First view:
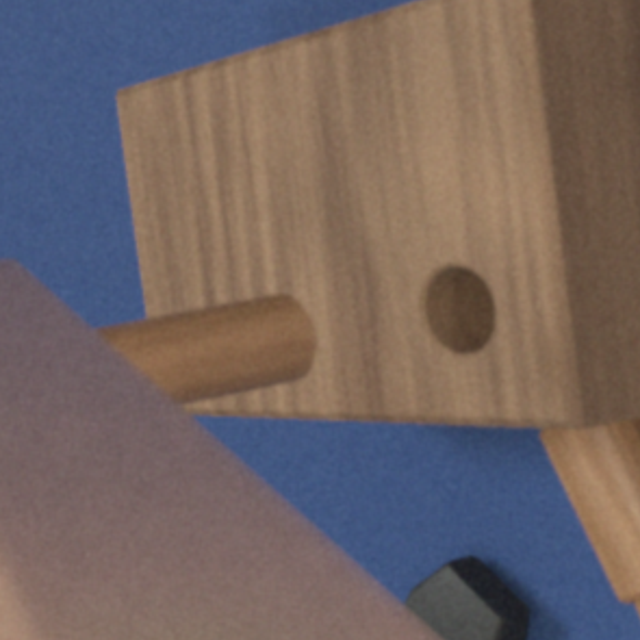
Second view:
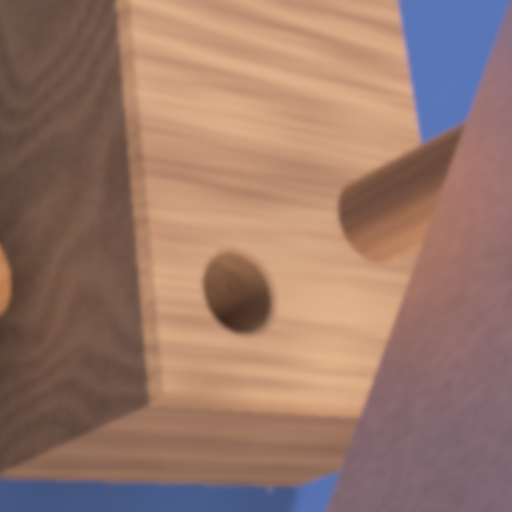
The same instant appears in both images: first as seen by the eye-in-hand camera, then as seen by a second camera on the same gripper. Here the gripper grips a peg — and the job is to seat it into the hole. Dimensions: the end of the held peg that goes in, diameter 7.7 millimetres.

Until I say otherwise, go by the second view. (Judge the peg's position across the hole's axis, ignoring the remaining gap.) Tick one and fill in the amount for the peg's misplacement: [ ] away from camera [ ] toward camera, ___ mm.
Away from camera, 1 mm
